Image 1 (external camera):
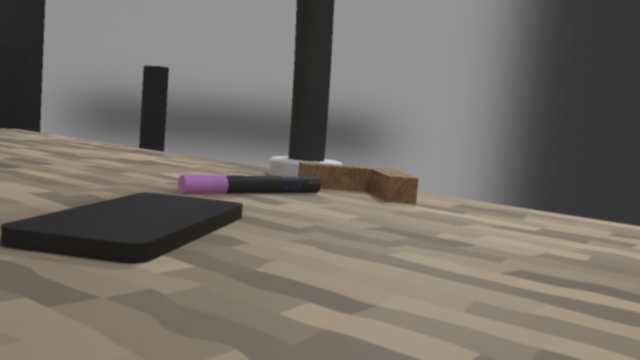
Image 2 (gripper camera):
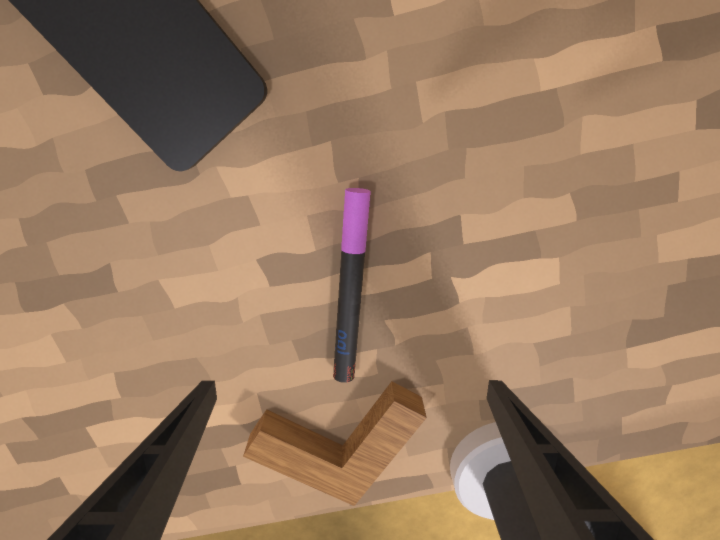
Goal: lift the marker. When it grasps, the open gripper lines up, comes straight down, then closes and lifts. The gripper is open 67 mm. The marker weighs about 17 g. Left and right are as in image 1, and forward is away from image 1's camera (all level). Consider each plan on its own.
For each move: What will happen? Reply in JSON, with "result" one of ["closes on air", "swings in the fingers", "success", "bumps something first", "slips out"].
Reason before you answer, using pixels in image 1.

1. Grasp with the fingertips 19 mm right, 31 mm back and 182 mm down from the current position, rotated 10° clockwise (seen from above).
Open fingertips: [201, 178] and [230, 189]
Their height above the table: 14 mm
Way in: a finger hits the marker at [197, 176].
Answer: {"result": "bumps something first"}

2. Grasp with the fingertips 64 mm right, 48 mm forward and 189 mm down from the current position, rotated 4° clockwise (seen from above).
Open fingertips: [258, 181] and [296, 191]
Their height above the table: 7 mm
Way in: clear.
The fingers overlap it by 9 mm from their tips.
Width at the pads: 15 mm
Once gripped, the pads press on it head-on.
Weight: about 17 g
Center of mass: [253, 184], 25 mm horizontally from the middle of where it's gripped
The pads can hold that.
Answer: {"result": "success"}

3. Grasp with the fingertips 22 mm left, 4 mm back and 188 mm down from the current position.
Open fingertips: [154, 178] and [190, 189]
Their height above the table: 7 mm
Way in: clear.
Between the pads: nothing. They close 2 mm to the side of it.
Answer: {"result": "closes on air"}

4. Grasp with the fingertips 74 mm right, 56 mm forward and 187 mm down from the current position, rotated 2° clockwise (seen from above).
Open fingertips: [268, 179] and [308, 189]
Their height above the table: 8 mm
Way in: clear.
The fingers overlap it by 8 mm from their tips.
Width at the pads: 15 mm
Once gripped, the pads press on it about 5° from head-on.
Weight: about 17 g
Center of mass: [253, 184], 38 mm horizontally from the middle of where it's gripped
The pads can hold that.
Answer: {"result": "success"}

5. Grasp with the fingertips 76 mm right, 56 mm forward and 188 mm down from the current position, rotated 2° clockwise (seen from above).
Open fingertips: [270, 180] and [310, 190]
Their height above the table: 8 mm
Way in: clear.
The fingers overlap it by 8 mm from their tips.
Width at the pads: 15 mm
Once gripped, the pads press on it head-on.
Weight: about 17 g
Center of mass: [253, 184], 39 mm horizontally from the middle of where it's gripped
The pads can hold that.
Answer: {"result": "success"}

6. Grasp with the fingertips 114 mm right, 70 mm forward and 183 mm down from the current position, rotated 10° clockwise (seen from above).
Open fingertips: [313, 178] and [348, 187]
Their height above the table: 12 mm
Way in: clear.
Between the pads: nothing. They close 6 mm to the side of it.
Answer: {"result": "closes on air"}

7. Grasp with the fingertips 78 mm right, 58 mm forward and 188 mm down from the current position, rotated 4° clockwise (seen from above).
Open fingertips: [273, 180] and [311, 190]
Their height above the table: 8 mm
Way in: clear.
The fingers overlap it by 8 mm from their tips.
Width at the pads: 15 mm
Once gripped, the pads press on it head-on.
Weight: about 17 g
Center of mass: [253, 184], 42 mm horizontally from the middle of where it's gripped
The pads can hold that.
Answer: {"result": "success"}
